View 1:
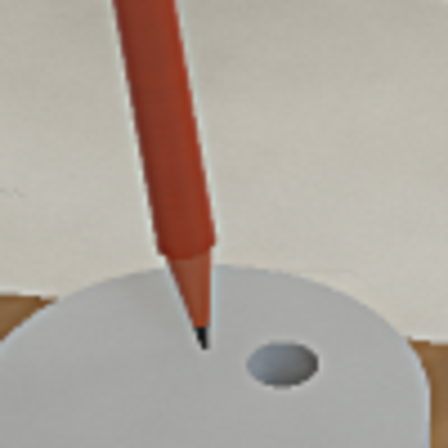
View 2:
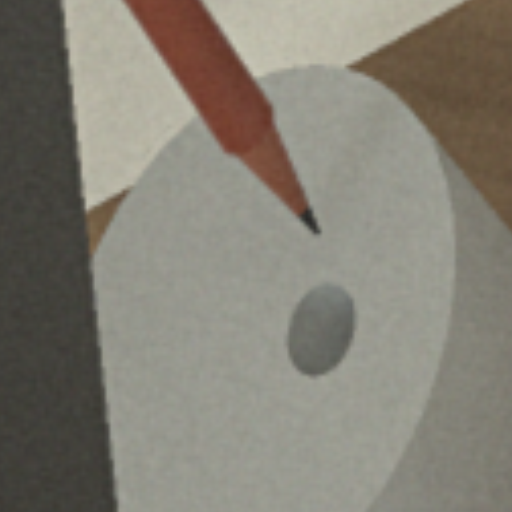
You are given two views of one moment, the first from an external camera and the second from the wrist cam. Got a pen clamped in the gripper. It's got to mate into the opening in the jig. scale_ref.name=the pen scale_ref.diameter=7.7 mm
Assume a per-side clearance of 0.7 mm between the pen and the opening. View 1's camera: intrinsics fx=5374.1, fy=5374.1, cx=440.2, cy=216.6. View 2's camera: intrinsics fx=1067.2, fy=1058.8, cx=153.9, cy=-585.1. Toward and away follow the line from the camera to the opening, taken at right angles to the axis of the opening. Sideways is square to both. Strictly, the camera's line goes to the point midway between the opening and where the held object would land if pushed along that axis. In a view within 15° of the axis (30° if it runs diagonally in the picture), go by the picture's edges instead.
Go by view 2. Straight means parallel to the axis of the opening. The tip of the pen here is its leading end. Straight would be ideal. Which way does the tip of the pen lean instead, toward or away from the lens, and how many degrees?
Toward the lens, 4.8°
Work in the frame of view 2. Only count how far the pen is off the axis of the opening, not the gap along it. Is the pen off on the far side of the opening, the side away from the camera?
Yes
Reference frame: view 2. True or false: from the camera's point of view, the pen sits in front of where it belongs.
False
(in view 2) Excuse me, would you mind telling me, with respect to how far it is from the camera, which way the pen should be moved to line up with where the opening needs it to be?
Nearer the camera
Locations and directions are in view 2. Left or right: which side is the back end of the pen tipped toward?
Right
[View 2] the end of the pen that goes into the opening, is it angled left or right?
left
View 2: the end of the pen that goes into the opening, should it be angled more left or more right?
right
